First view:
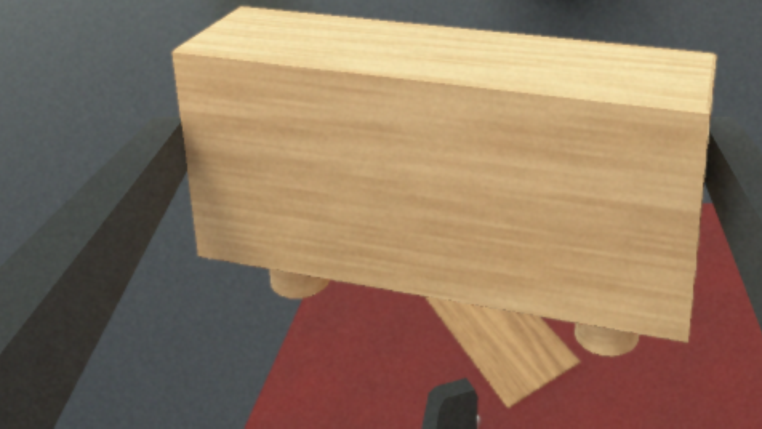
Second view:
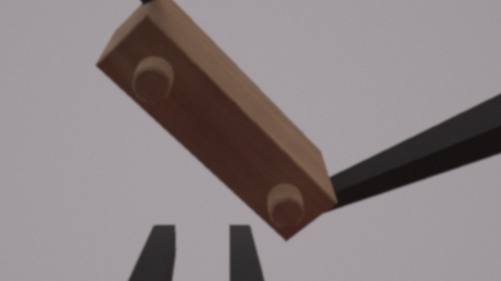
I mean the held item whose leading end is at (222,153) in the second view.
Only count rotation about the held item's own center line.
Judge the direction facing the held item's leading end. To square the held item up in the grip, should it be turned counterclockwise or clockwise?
Clockwise
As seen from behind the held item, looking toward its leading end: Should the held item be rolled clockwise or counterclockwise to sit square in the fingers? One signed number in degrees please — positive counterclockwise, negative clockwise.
16
